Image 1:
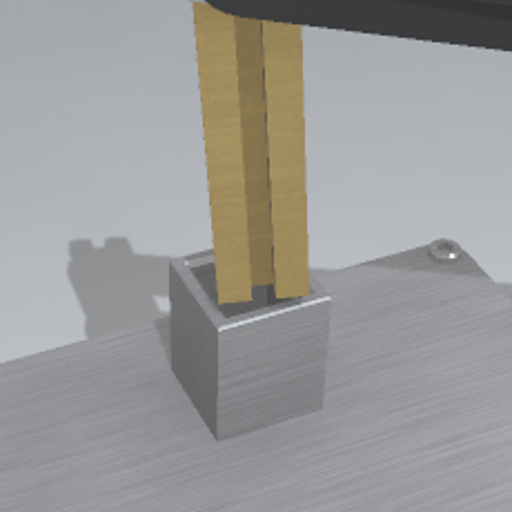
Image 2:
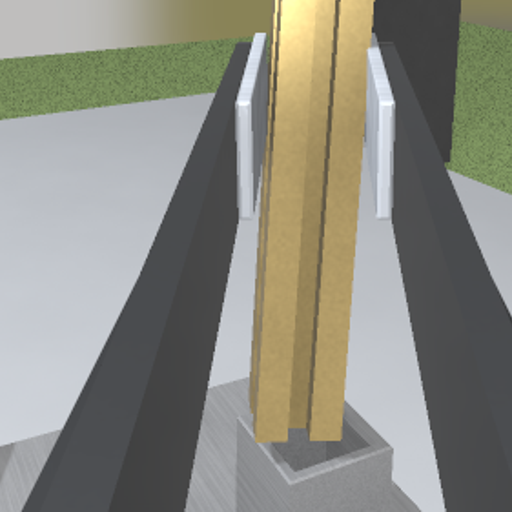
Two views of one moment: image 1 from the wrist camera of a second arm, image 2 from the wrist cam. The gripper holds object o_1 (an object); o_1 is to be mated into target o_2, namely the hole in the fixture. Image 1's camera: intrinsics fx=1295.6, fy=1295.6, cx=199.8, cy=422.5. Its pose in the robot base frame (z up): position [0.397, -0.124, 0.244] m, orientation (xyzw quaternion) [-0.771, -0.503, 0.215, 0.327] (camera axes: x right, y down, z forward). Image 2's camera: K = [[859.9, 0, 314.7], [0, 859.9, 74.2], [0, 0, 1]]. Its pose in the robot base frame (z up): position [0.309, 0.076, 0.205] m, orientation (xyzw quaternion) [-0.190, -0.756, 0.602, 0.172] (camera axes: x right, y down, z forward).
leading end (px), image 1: (260, 273)
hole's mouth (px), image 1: (248, 277)
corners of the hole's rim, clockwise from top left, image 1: (190, 263), (269, 242), (308, 291), (227, 314)
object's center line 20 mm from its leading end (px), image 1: (254, 169)
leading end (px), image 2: (292, 418)
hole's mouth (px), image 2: (313, 430)
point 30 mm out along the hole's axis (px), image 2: (318, 280)
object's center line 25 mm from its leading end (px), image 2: (301, 286)
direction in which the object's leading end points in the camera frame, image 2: [-0.07, 0.99, 0.14]
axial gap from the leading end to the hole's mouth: 3.9 mm
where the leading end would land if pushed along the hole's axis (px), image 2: (292, 437)
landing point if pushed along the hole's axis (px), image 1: (259, 291)
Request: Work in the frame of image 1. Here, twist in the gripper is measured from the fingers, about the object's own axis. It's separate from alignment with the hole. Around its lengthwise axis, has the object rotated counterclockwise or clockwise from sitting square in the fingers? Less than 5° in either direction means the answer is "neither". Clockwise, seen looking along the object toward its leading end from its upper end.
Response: counterclockwise
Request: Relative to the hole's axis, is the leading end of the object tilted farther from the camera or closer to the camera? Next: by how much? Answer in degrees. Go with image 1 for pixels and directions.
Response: 2.3° closer
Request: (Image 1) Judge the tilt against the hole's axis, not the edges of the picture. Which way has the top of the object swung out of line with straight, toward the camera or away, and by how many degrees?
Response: Away from the camera, 2.3°
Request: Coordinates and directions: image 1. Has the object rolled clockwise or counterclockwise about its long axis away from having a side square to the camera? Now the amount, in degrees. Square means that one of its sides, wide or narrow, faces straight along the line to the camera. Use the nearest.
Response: 2.5° counterclockwise
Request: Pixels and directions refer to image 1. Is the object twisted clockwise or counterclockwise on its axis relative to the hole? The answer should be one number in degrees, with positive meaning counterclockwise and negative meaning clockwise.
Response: -21.1
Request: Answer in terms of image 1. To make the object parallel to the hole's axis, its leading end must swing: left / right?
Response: left
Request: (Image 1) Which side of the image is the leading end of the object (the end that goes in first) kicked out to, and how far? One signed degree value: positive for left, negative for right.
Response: -4.5°
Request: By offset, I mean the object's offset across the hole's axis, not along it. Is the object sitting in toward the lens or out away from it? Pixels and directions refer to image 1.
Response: in
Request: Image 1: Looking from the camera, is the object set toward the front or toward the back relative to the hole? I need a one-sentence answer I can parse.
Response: It is set toward the front.
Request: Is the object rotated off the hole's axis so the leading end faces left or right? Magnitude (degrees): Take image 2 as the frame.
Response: 2.0° left
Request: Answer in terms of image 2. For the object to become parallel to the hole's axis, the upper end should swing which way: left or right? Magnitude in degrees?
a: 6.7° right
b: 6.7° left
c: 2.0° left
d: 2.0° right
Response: c
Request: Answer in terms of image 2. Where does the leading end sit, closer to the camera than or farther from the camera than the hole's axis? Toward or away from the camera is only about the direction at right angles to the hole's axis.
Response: closer
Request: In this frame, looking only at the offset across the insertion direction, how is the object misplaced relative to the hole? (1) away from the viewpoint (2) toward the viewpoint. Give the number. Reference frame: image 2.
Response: 2
